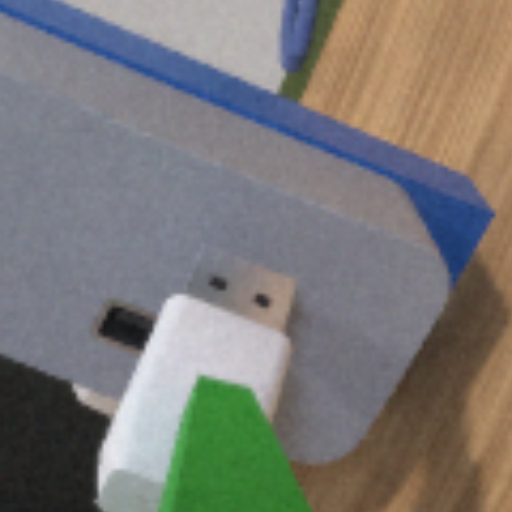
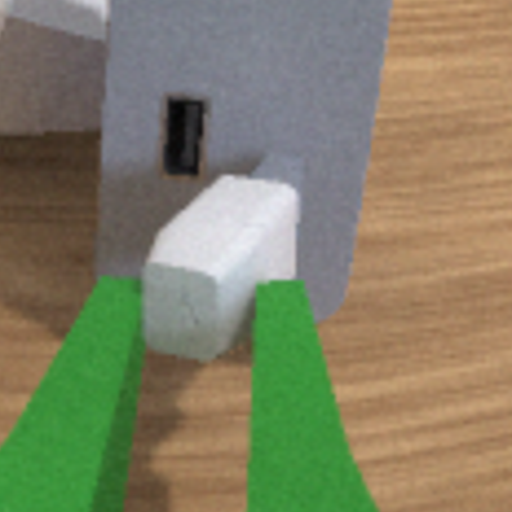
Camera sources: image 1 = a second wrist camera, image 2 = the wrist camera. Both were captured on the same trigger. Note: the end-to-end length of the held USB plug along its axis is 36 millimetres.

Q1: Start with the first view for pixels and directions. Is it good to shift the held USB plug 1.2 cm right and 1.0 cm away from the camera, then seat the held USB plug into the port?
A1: No. That move goes the wrong way. Swing the held USB plug's rear end 16° right and 13° toward the camera, pivoting on its tip. Roll it 6° clockwise, as seen from its rear end. Shift the held USB plug 1.2 cm left and 1.0 cm away from the camera. Then slide it straight in.
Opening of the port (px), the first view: [150, 336]
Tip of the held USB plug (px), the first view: [245, 273]
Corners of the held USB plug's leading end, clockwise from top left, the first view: [203, 241], [299, 279], [286, 305], [192, 267]
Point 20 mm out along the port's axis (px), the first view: [146, 430]
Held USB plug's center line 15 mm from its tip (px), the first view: [214, 361]
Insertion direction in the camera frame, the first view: [0.00, -0.21, 0.98]
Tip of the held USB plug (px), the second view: [285, 195]
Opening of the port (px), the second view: [183, 137]
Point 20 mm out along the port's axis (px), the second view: [169, 222]
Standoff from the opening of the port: 0.3 cm
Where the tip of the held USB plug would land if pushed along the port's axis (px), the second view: [285, 184]
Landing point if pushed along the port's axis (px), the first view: [243, 263]
